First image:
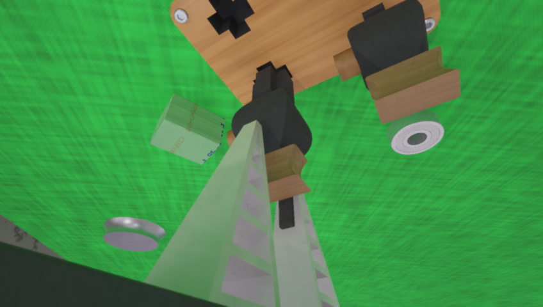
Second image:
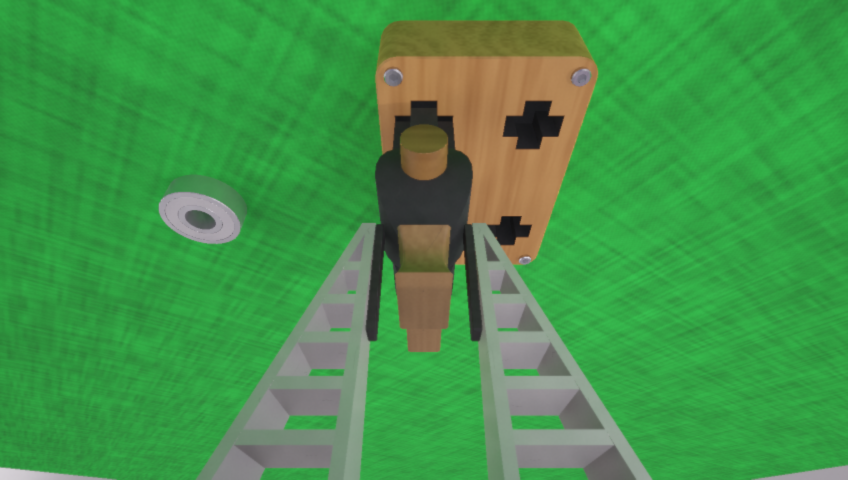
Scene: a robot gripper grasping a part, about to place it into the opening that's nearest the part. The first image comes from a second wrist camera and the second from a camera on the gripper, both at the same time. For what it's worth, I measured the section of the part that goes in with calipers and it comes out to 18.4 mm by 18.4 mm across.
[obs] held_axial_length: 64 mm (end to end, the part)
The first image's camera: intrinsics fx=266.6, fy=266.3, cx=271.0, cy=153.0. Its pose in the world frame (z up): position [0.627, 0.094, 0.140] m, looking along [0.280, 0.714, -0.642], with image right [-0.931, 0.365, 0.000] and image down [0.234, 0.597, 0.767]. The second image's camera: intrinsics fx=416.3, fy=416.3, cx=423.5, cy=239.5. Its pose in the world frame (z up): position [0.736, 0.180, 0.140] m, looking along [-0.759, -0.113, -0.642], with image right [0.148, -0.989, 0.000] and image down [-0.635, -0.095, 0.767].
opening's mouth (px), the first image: (272, 78)
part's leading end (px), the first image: (272, 82)
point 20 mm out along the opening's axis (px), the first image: (272, 104)
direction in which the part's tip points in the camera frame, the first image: [0.00, -0.77, 0.64]
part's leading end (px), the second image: (423, 131)
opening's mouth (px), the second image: (423, 126)
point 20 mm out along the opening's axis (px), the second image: (423, 166)
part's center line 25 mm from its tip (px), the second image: (423, 184)
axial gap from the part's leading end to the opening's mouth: 3 mm
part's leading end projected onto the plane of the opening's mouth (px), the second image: (423, 126)
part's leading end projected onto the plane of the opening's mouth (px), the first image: (272, 78)
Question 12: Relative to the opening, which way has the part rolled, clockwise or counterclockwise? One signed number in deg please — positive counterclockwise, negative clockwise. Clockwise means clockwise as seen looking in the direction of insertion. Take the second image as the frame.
0
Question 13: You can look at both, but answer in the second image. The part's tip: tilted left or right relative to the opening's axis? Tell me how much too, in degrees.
0 degrees
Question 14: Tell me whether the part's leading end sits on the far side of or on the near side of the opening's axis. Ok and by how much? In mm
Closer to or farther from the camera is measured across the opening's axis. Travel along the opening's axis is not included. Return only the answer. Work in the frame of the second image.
0 mm
